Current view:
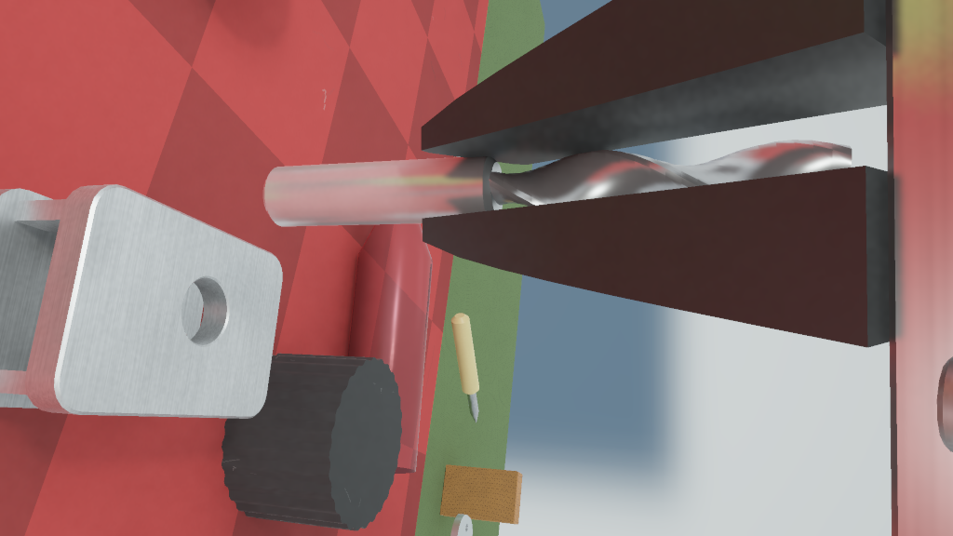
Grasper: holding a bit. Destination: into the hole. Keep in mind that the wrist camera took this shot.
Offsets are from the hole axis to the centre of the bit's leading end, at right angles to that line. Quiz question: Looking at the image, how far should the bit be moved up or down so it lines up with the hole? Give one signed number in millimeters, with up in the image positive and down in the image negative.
-17.2 mm
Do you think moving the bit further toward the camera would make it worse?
Yes
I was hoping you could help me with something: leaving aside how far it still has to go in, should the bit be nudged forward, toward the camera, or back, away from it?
back
